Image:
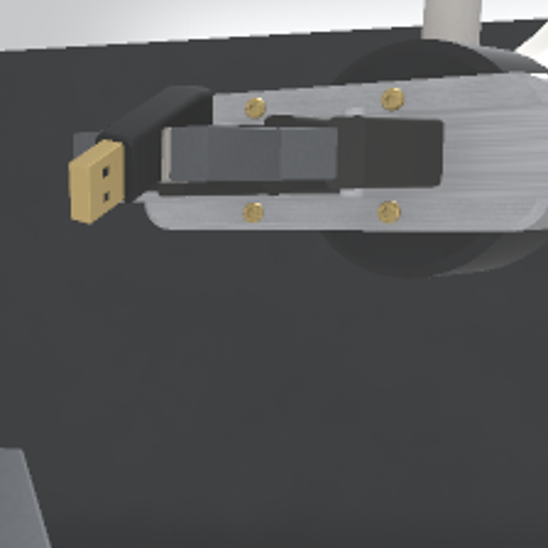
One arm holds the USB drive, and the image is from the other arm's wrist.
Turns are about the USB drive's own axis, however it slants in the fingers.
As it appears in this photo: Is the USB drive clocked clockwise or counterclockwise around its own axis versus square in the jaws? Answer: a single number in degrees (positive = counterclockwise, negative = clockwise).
-14
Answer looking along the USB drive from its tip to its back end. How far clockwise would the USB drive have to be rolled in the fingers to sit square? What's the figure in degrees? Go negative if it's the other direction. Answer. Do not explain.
-14
